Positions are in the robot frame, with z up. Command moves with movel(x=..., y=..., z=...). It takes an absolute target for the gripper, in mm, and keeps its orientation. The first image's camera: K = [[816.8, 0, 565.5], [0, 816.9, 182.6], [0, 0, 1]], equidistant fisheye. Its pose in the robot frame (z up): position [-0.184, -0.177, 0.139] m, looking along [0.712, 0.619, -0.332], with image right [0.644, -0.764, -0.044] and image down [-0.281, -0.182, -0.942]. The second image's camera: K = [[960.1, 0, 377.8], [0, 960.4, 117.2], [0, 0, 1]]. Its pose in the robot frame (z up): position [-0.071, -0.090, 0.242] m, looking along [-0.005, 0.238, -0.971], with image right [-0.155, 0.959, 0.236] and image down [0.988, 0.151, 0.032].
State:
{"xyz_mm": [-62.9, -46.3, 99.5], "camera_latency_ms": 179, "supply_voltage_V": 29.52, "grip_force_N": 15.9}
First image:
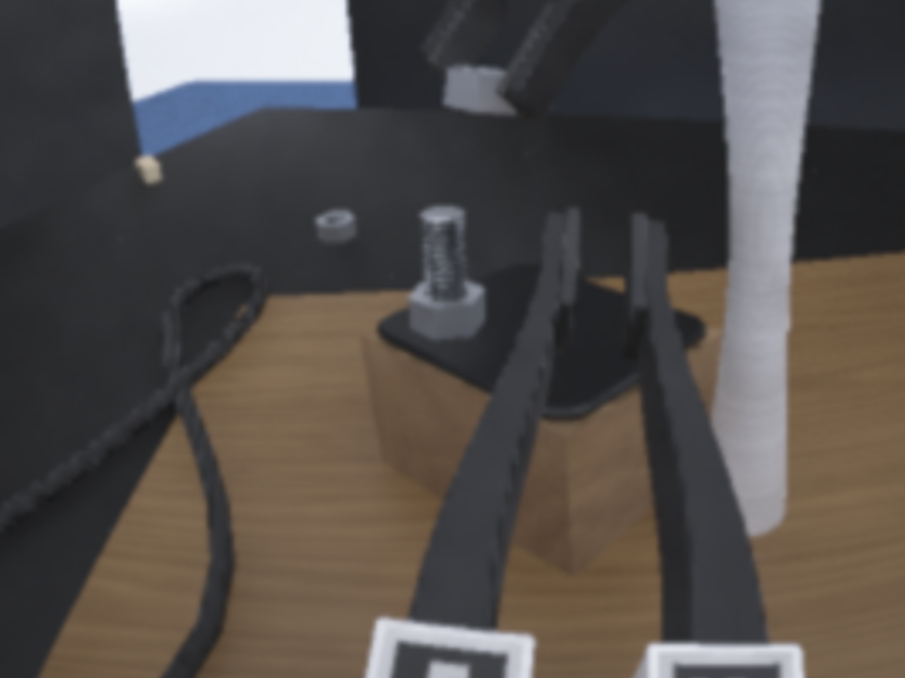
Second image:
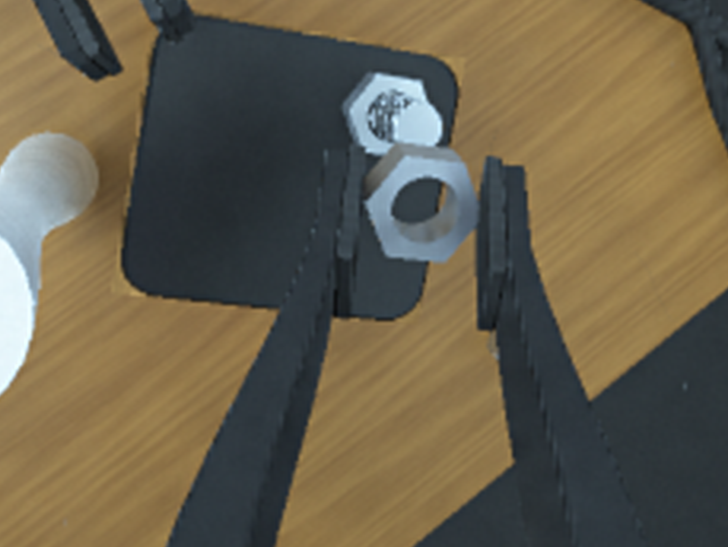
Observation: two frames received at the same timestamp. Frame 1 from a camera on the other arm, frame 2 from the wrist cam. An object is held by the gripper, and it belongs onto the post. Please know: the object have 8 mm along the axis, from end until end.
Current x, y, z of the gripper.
[-62.9, -46.3, 99.5]
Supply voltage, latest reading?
29.52 V
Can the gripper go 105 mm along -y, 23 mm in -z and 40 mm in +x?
movel(x=-22.9, y=-151.3, z=76.5)
